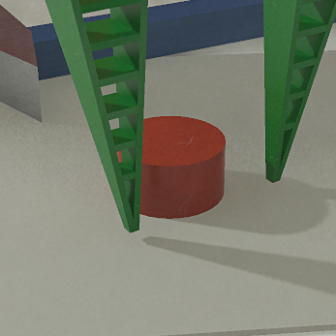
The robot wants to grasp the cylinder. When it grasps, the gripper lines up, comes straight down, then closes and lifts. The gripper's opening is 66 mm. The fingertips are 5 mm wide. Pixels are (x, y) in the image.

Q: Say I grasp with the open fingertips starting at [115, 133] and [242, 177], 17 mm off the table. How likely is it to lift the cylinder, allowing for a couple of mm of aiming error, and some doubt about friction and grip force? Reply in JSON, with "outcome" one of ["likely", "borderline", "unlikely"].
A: {"outcome": "likely"}
